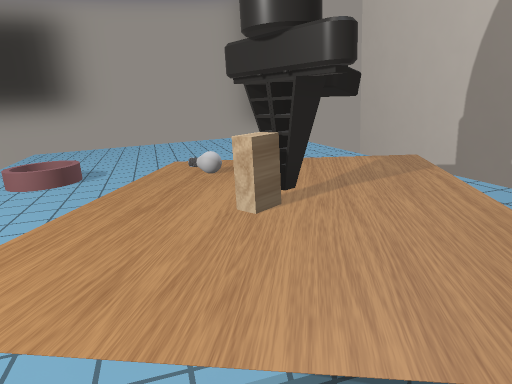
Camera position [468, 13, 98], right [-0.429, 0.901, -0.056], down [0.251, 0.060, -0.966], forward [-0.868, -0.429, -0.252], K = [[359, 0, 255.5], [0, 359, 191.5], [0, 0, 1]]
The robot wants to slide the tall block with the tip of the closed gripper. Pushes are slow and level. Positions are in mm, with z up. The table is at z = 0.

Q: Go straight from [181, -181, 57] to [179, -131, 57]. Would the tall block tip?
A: Yes
